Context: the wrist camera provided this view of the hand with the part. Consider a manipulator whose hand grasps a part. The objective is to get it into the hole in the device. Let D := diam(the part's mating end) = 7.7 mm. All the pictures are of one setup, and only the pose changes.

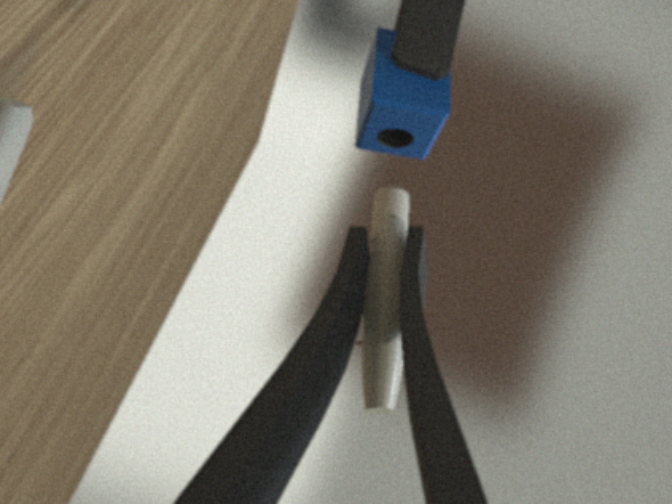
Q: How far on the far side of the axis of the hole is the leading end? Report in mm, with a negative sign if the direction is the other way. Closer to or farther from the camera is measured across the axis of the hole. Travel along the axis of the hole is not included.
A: 0.0

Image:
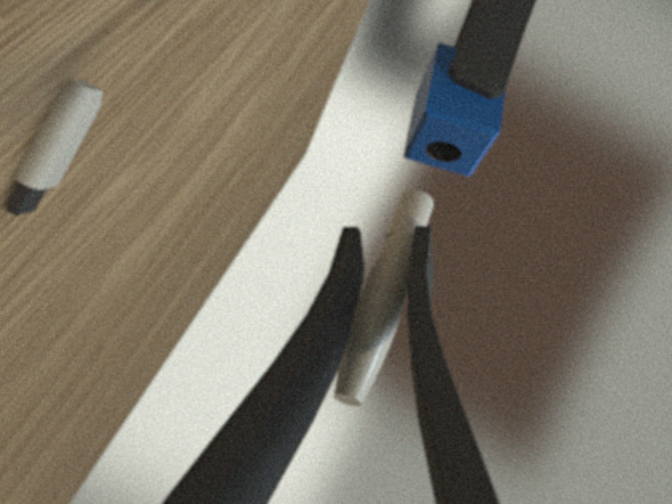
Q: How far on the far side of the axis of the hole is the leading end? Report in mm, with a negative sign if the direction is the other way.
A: -1.2

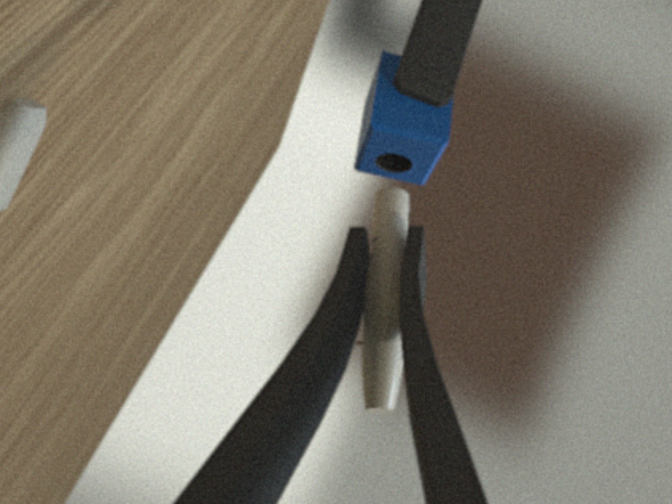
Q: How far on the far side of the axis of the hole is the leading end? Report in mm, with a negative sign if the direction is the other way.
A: -1.6

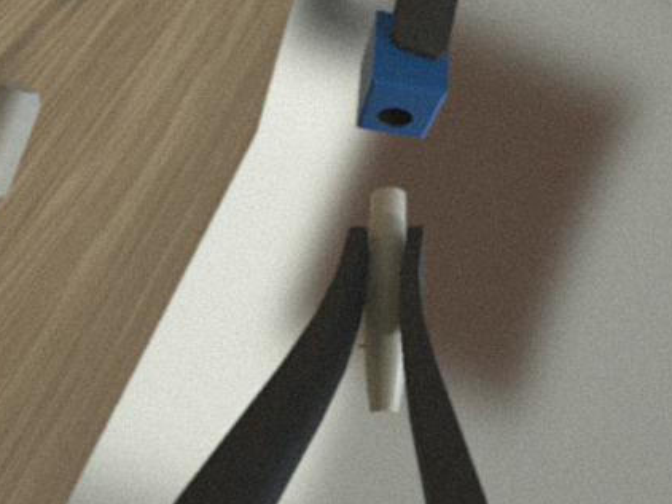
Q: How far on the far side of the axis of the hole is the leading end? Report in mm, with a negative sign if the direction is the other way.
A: -3.5

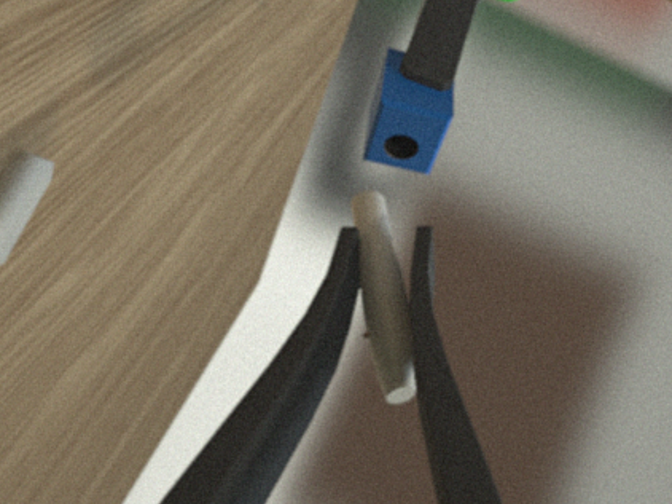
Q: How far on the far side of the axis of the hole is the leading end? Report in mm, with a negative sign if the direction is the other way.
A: -0.6

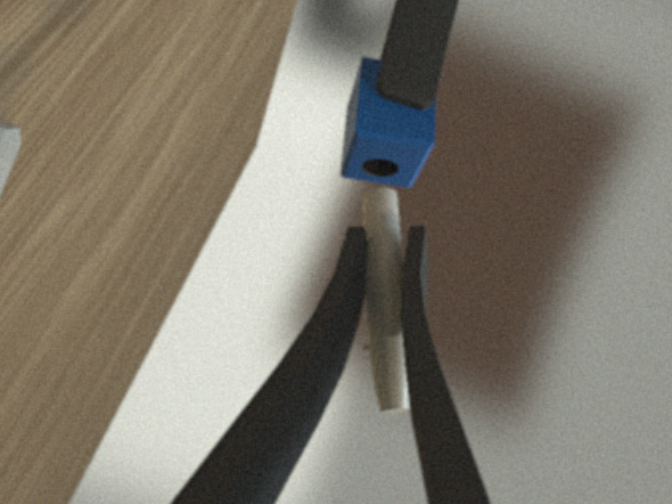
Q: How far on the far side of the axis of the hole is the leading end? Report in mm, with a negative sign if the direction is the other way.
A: -3.3

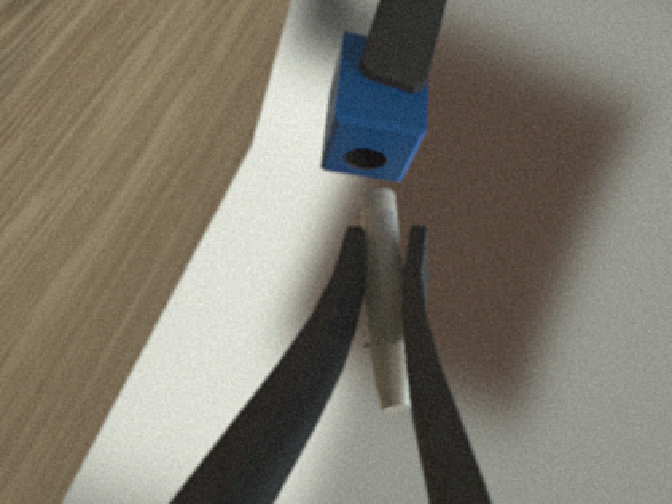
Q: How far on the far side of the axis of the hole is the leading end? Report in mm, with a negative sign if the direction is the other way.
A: 14.9

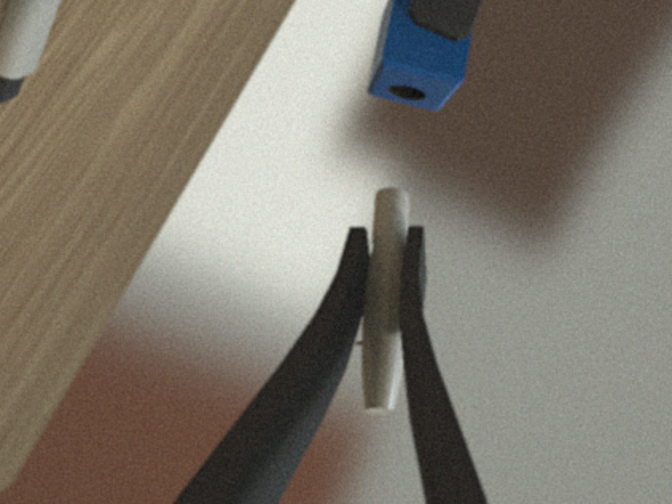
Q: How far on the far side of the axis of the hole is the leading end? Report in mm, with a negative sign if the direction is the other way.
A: 5.0
